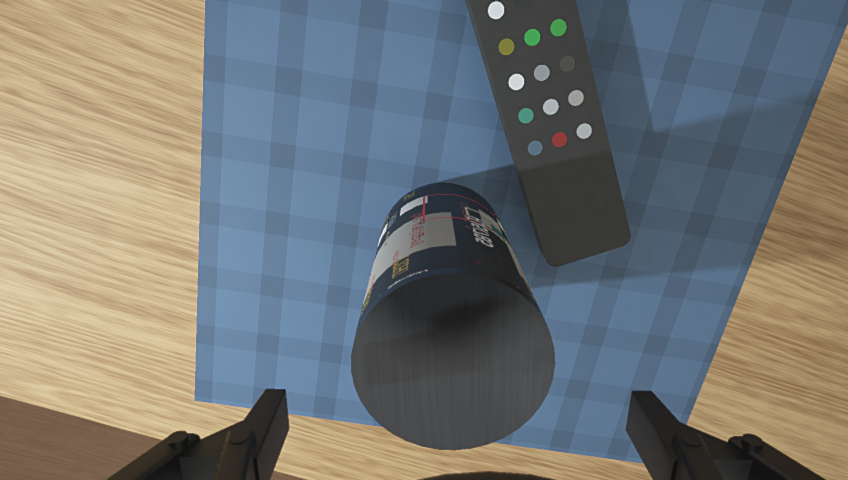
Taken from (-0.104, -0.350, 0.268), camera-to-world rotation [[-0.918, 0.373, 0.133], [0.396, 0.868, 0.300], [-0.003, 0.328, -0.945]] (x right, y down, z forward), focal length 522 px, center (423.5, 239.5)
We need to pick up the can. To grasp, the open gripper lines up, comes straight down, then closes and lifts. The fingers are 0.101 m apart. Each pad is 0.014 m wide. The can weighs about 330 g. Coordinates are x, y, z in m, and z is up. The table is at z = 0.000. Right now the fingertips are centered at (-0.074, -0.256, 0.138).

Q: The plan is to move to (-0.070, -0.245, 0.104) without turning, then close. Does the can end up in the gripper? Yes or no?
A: Yes

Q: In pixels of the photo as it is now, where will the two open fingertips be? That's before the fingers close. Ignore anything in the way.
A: (313, 376) and (590, 377)
